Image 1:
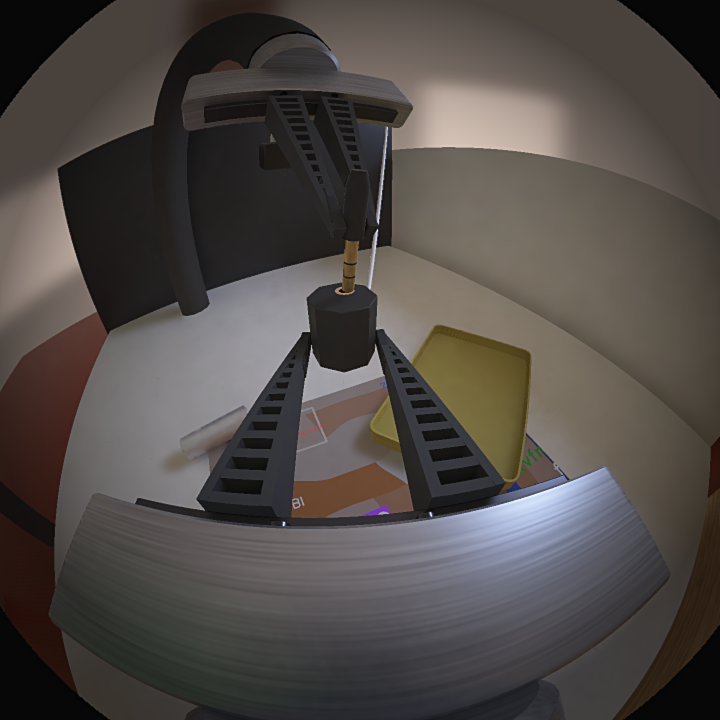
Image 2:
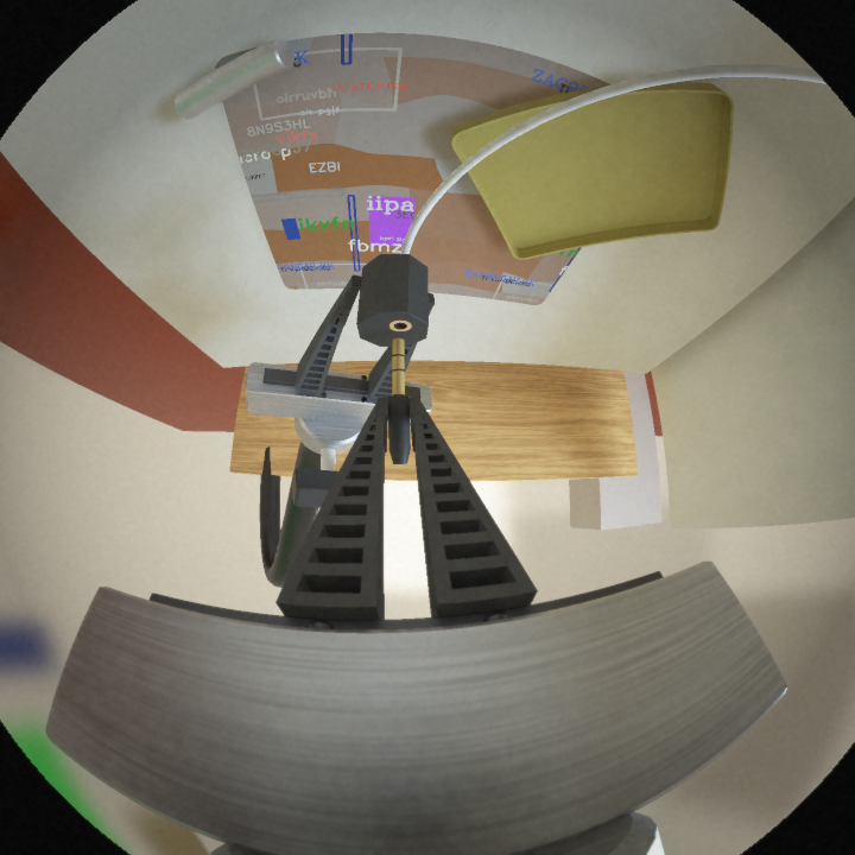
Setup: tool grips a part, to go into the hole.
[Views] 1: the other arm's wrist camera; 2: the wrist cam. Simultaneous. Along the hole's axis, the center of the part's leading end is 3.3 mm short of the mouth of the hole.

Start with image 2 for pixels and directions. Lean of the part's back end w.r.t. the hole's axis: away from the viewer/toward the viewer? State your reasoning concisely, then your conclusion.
If it were straight, the part would be seen about 61° from end-on
It's seen about 70° from end-on
Its back end leans 70 - 61 = 9° away from the viewer, so its tip points toward the viewer
=> away
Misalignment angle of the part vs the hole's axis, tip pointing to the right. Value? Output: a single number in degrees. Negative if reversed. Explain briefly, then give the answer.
Tip at (397, 338)
50 mm back along its center line: (399, 438)
If it were straight, that would be at (396, 436)
The difference has a component of 2.9 px to the right
At about 2.13 px/mm, that's 2.9 / 2.13 = 1.4 mm
Its back end leans asin(1.4 / 50) = 2° that way, so its tip points to the left
=> -2
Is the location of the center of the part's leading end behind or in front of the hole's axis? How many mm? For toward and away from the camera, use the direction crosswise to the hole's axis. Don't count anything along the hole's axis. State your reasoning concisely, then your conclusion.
Image 2: tip at (397, 338), hole at (400, 326)
Image 1: tip at (347, 290), hole at (344, 290)
Let g be the gap along the axis, d the offset away from image 2's camera, and s the offset to the right in image 2
s ≈ -1.1 mm
In image 2 it looks 6.6 mm out along the axis: 0.86 g + 0.51 d = 6.6
In image 1 it looks 0.0 mm out along the axis: 0.91 g - 0.39 d + 0.15 s = 0.0
Solving: g = 3.3 mm, d = 7.3 mm
=> behind, 7.3 mm
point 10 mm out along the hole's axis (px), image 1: (344, 273)
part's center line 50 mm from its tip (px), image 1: (356, 196)
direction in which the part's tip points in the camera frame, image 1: [-0.11, 0.68, 0.72]
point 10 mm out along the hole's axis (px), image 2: (400, 343)
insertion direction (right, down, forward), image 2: [-0.02, -0.98, 0.22]
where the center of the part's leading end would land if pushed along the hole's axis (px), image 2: (398, 333)
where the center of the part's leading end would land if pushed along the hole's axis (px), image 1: (347, 296)
